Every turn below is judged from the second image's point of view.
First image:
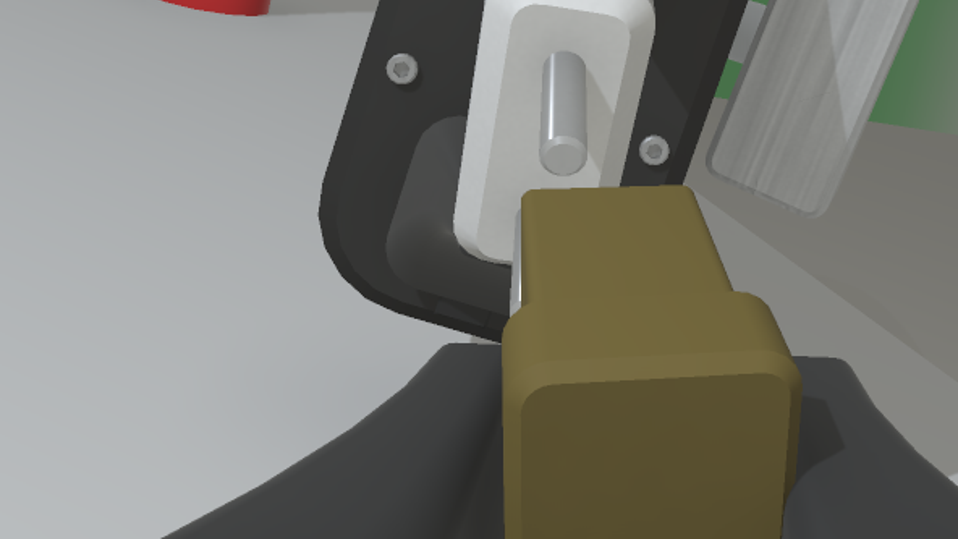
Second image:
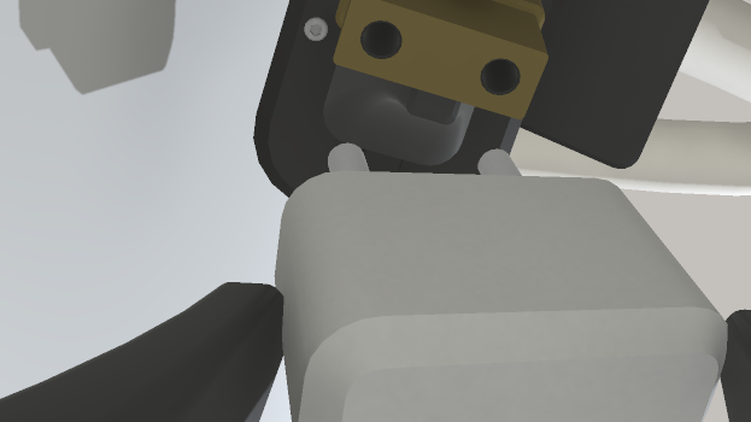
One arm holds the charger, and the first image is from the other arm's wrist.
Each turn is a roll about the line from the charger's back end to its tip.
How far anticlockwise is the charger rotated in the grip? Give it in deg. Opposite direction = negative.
-10

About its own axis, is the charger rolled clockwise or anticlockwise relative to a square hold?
clockwise
